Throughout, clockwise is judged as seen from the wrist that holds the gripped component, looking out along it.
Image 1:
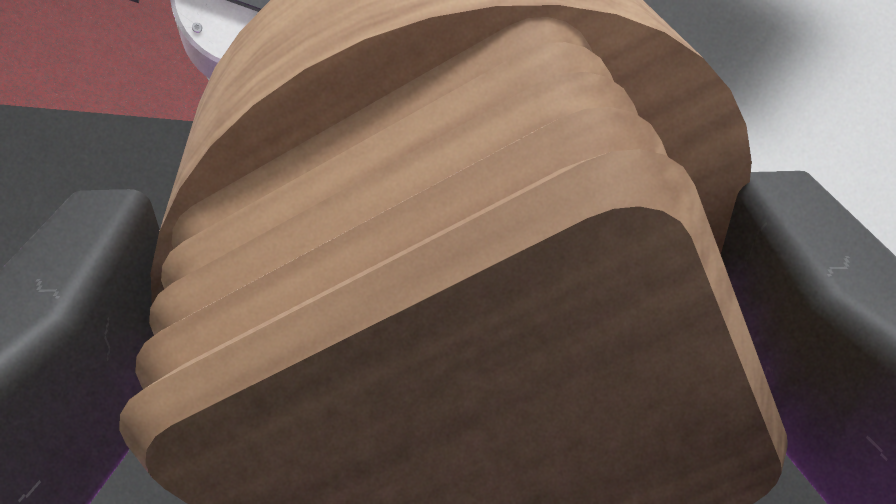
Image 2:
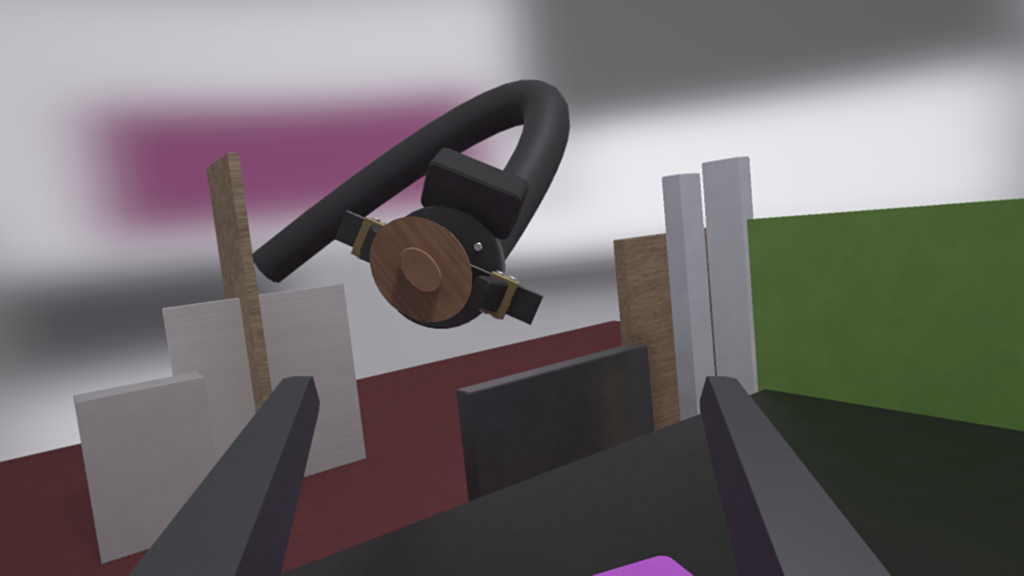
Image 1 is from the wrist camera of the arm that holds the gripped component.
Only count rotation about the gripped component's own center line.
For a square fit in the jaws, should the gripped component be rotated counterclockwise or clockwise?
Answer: clockwise
